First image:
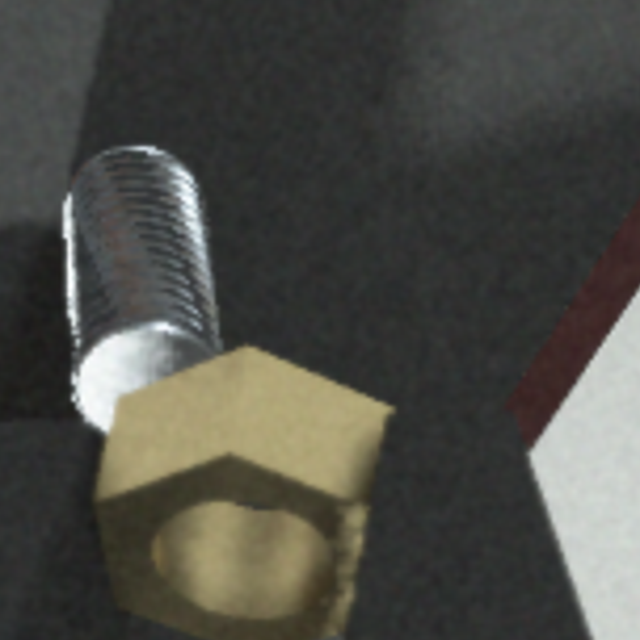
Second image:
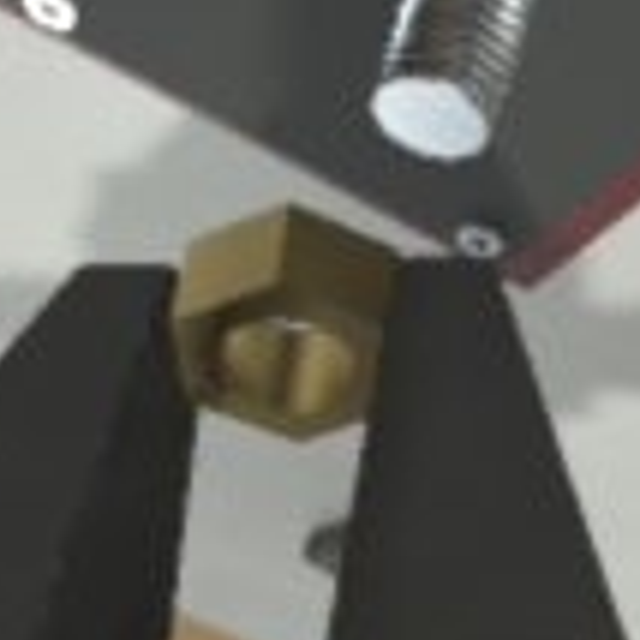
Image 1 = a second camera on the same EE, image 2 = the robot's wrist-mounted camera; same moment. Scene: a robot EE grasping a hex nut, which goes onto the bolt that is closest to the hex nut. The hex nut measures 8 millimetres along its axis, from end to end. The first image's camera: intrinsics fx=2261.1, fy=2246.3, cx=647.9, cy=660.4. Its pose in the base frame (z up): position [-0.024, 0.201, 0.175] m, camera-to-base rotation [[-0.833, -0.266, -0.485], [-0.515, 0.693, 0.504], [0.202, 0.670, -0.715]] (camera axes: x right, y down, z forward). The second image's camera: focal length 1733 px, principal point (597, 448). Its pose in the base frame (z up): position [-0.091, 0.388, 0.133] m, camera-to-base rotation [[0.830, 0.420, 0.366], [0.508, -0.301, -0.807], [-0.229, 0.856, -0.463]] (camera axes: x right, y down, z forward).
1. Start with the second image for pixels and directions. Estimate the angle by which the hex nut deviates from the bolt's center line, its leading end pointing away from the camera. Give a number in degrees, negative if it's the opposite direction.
+13
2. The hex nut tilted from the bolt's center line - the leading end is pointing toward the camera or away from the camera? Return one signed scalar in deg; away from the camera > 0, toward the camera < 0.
+13
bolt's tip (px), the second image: (430, 119)
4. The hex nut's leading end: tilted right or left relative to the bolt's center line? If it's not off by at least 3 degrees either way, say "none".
left
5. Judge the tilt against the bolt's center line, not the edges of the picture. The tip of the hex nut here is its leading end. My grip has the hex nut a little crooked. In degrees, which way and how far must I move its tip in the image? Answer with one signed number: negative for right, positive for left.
-9°
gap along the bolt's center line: 14.4 mm
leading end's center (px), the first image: (263, 453)
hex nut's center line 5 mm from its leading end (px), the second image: (293, 332)
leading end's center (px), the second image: (301, 284)
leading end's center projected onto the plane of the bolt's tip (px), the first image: (245, 318)
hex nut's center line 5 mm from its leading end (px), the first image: (253, 516)
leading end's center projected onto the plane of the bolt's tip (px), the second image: (355, 140)
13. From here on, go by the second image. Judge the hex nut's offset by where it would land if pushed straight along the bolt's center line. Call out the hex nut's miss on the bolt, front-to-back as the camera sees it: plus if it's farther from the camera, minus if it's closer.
+6.4 mm
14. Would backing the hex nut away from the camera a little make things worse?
Yes
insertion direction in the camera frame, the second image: [0.23, -0.86, 0.46]
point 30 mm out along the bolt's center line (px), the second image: (314, 446)
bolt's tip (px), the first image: (149, 387)
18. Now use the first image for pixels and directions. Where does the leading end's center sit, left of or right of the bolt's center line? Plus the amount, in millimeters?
right, 6.5 mm
